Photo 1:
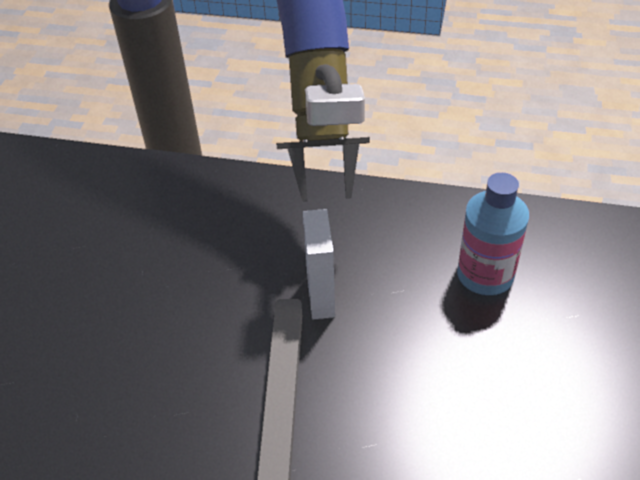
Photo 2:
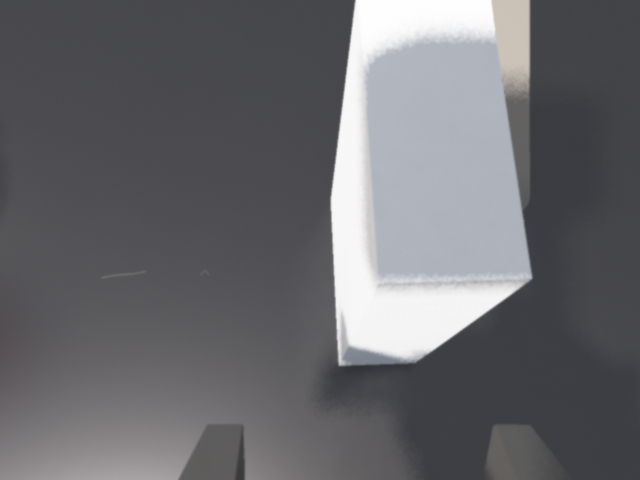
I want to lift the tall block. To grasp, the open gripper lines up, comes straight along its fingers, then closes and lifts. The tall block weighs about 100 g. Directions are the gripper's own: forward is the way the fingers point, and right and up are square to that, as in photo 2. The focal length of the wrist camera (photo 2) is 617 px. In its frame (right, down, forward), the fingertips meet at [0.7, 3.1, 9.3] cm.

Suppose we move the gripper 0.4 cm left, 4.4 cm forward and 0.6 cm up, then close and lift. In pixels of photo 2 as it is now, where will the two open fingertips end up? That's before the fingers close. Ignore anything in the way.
[241, 266] and [416, 268]

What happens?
A finger hits the tall block on the way in.
